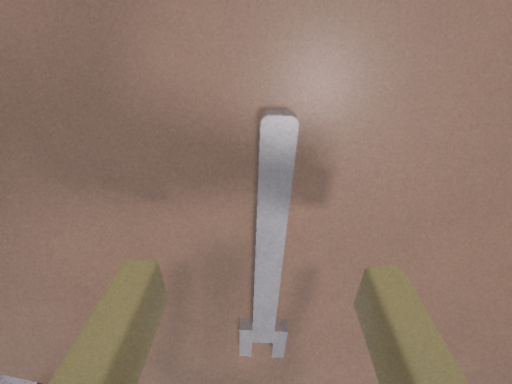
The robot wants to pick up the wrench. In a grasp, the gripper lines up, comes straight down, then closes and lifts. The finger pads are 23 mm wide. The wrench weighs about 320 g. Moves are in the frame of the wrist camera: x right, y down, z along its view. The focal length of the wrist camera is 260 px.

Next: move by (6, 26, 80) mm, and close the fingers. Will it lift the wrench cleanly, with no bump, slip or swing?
Yes.
